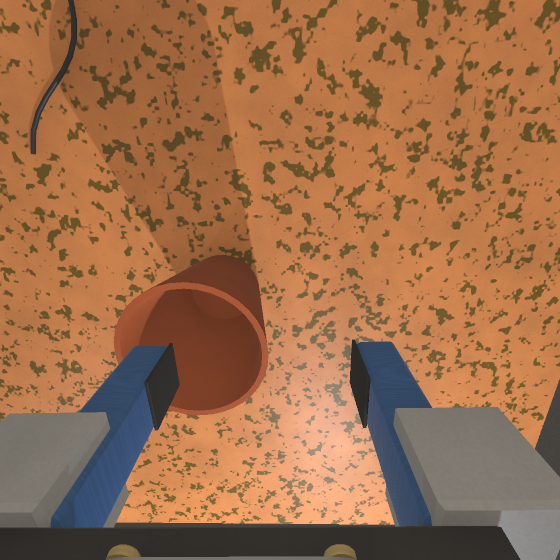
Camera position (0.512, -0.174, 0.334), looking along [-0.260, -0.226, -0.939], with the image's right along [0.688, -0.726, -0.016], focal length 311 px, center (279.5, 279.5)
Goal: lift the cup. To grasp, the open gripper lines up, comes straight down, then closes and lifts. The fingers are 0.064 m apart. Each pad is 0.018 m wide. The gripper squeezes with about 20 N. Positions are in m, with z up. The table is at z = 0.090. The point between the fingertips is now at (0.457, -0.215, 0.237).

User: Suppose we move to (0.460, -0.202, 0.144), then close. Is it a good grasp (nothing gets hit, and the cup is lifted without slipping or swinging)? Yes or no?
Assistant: No

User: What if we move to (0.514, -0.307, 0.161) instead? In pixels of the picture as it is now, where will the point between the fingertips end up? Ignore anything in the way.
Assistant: (444, 321)

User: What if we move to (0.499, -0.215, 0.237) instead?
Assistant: (348, 285)

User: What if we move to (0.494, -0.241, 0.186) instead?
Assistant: (357, 290)

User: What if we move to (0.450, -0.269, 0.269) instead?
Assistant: (369, 537)
